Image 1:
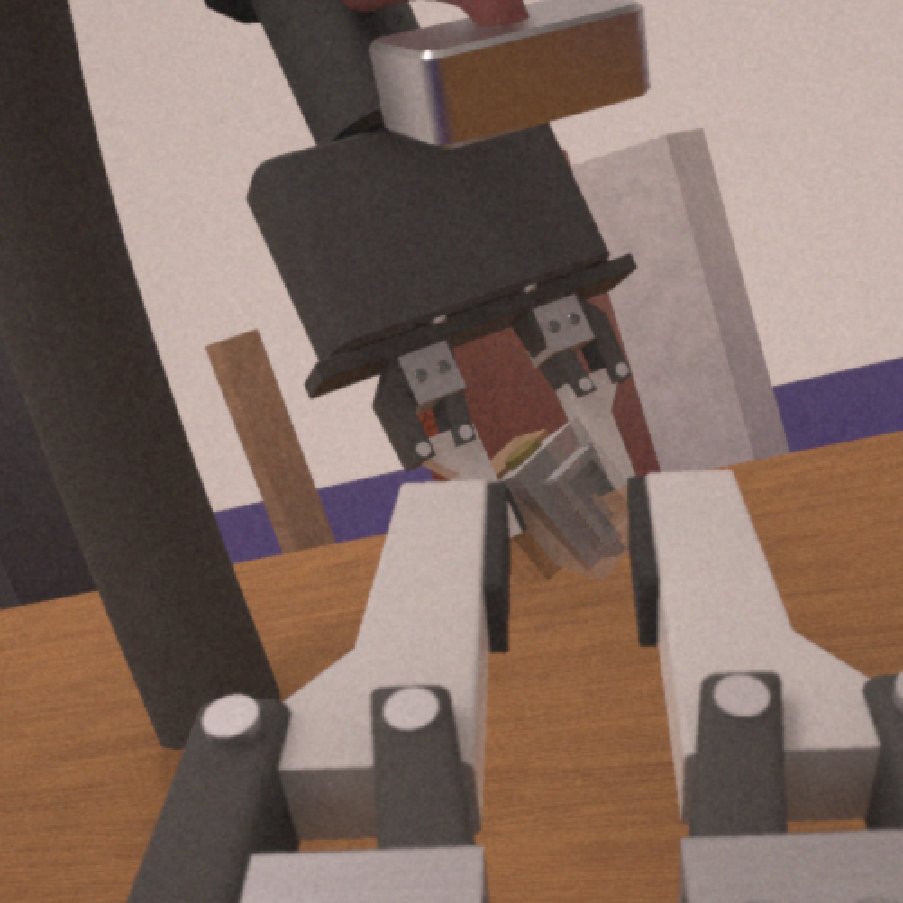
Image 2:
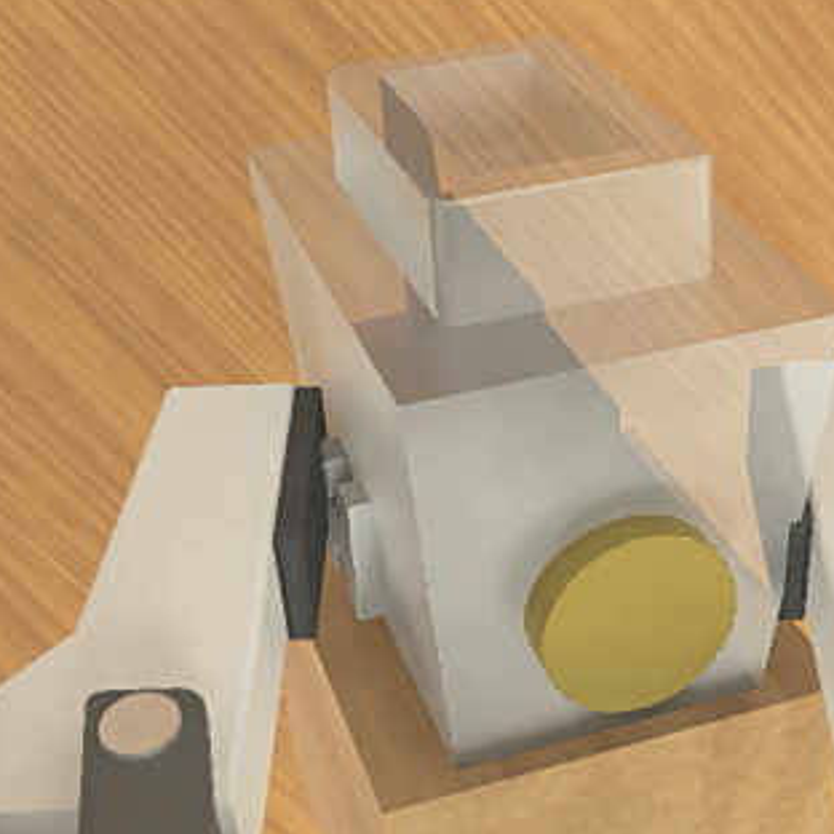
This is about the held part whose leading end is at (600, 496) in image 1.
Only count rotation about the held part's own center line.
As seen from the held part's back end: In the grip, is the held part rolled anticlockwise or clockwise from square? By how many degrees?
clockwise, 19°

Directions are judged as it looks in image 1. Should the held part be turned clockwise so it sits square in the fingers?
yes

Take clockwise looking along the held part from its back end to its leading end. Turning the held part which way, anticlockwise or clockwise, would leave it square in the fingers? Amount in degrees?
anticlockwise, 19°
